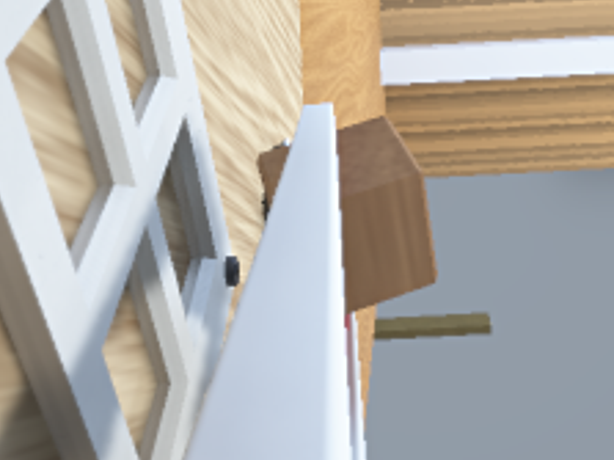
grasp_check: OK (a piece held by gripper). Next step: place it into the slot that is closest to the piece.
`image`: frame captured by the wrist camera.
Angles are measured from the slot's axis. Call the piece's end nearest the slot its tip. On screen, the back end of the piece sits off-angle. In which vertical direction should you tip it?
Down
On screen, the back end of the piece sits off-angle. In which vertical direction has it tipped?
Up
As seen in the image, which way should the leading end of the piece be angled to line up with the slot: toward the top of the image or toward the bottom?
top
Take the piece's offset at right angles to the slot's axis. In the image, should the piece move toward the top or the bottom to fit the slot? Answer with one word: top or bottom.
top
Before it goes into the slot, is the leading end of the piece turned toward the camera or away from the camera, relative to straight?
toward
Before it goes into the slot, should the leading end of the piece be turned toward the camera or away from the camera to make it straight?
away
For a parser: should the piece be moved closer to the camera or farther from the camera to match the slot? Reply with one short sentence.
It should be moved closer to the camera.
